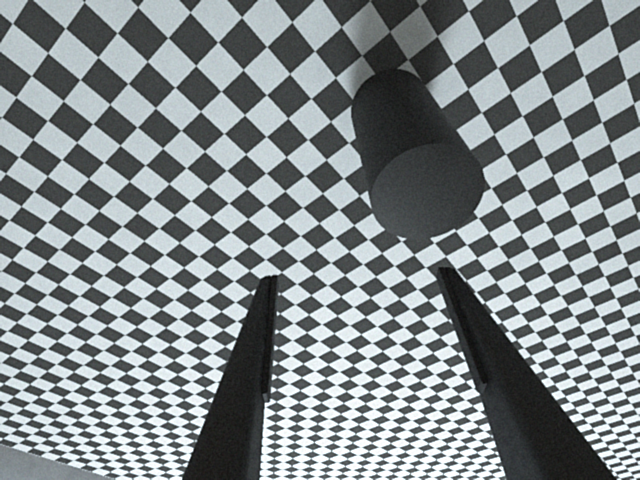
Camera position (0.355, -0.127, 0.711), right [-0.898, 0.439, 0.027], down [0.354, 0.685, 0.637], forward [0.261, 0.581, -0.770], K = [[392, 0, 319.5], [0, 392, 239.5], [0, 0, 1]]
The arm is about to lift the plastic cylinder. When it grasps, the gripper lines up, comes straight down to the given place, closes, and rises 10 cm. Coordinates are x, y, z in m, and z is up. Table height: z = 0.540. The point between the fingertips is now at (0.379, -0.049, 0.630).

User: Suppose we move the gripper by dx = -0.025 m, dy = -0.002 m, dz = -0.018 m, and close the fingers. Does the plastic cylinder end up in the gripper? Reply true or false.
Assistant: false
